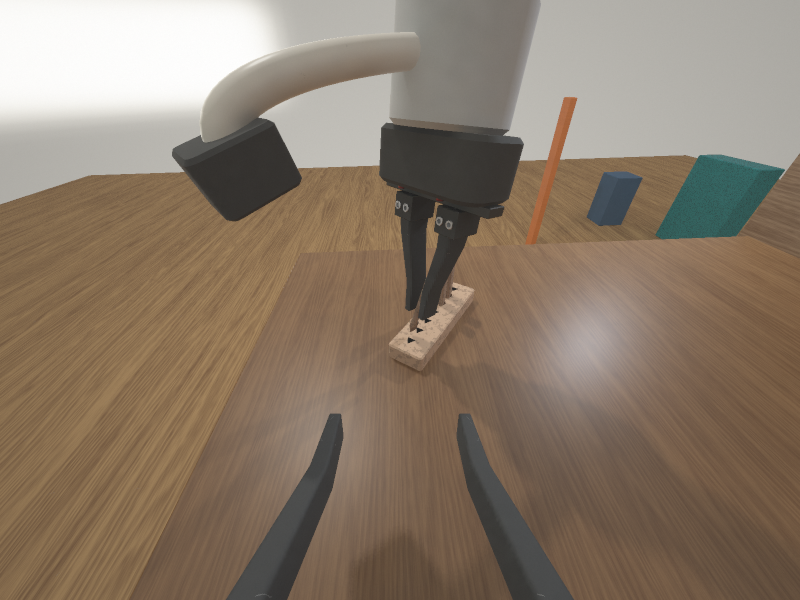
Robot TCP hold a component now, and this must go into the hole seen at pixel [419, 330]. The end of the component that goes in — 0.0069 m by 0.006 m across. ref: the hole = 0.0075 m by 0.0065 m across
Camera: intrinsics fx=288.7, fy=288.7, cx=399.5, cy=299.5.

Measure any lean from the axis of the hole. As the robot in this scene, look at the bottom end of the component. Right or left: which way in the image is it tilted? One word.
left
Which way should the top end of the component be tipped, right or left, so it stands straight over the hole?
It should be tipped left.
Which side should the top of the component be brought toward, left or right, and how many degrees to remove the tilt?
Left, 13.0°
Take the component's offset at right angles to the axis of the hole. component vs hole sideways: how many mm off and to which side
7.3 mm, left
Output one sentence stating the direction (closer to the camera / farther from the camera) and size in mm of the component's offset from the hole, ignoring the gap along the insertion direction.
The component is 6.2 mm closer to the camera.
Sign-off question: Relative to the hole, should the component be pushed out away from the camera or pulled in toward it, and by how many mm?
Out away from the camera, 6.2 mm
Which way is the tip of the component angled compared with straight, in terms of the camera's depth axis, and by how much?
Away from the camera, 8.6°
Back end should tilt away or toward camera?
away
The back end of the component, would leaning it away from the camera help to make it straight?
Yes
